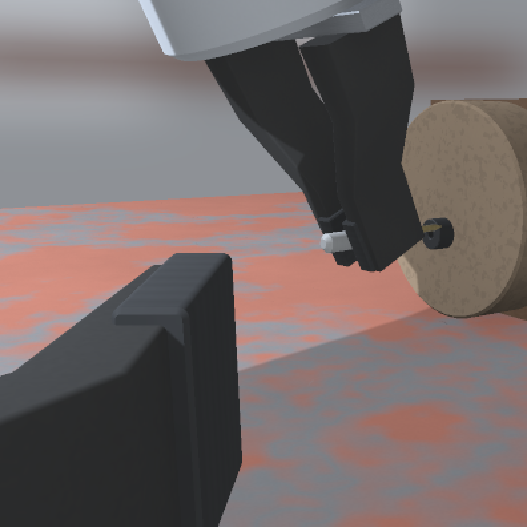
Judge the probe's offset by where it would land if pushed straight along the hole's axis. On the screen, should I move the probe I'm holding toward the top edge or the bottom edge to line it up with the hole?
bottom
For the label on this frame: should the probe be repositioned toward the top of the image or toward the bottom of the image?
Bottom
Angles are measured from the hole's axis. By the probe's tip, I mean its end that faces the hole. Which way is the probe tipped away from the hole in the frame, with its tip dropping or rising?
rising
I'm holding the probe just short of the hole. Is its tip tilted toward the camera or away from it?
Away from the camera.
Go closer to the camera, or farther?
Farther.
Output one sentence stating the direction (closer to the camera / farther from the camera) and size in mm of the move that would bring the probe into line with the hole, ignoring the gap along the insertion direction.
Move it 9.3 mm farther from the camera.
